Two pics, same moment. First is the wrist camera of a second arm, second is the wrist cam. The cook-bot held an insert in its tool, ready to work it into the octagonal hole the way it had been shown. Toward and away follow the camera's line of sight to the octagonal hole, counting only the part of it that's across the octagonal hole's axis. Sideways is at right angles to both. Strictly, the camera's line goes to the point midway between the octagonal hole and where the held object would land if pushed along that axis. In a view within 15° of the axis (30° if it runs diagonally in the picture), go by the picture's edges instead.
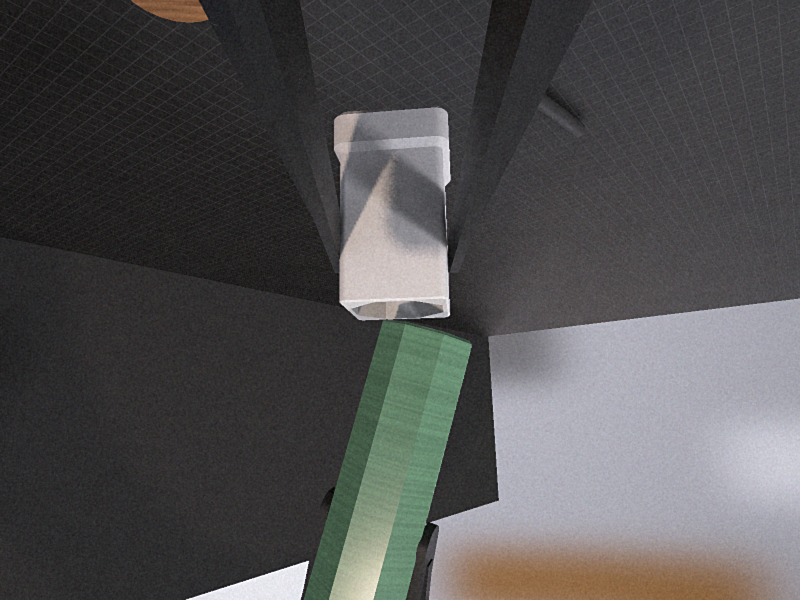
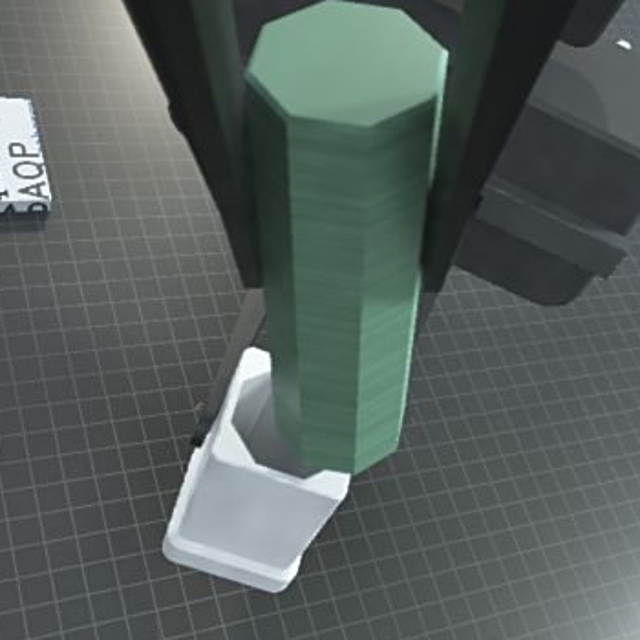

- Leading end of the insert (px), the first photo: [428, 331]
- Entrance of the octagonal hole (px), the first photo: [398, 310]
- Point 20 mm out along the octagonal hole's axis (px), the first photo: [399, 396]
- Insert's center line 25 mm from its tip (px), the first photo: [399, 438]
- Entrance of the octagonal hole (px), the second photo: [294, 420]
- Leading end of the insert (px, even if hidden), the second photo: [340, 419]
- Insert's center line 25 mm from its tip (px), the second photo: [342, 334]
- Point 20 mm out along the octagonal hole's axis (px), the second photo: [327, 361]
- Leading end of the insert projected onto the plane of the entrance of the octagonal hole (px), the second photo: [331, 433]
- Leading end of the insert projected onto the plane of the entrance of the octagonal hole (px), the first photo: [428, 309]
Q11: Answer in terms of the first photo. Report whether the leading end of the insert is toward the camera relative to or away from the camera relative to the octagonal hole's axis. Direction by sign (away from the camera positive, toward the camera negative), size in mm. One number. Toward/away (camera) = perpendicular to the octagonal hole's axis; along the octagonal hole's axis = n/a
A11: 0
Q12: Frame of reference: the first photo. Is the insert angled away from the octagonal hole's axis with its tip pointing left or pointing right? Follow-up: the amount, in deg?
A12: 17° right
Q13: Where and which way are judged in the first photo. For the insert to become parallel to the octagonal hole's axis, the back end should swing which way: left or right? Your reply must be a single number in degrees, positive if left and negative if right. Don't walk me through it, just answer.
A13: -17
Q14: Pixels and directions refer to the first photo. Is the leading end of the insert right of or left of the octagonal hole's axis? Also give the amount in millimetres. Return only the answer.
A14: 7 mm right
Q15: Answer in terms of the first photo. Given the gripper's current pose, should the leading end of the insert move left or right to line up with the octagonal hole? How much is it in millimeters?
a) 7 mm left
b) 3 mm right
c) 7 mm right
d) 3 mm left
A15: a
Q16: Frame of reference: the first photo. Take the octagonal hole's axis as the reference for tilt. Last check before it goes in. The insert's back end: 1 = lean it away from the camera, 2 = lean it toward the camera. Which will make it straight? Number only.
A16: 2
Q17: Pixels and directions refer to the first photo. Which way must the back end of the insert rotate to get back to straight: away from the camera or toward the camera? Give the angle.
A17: Toward the camera, 4°
